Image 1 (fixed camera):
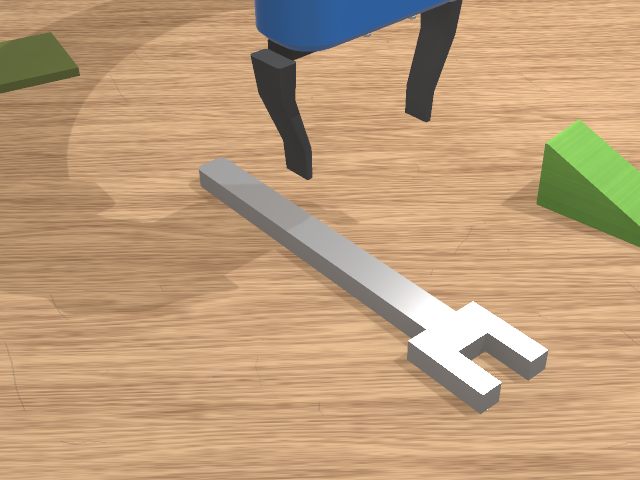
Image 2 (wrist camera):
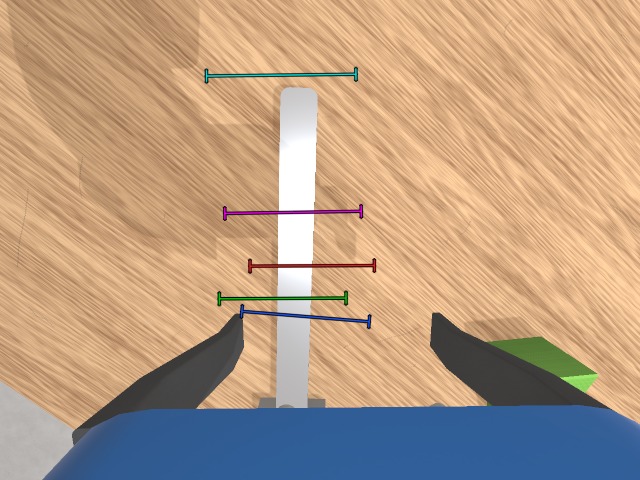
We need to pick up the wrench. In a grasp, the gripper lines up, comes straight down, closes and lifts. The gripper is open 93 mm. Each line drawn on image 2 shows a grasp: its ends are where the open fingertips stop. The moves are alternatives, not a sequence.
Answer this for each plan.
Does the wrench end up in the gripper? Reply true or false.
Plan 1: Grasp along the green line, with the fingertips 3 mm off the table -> true
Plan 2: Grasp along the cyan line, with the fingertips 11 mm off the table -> false
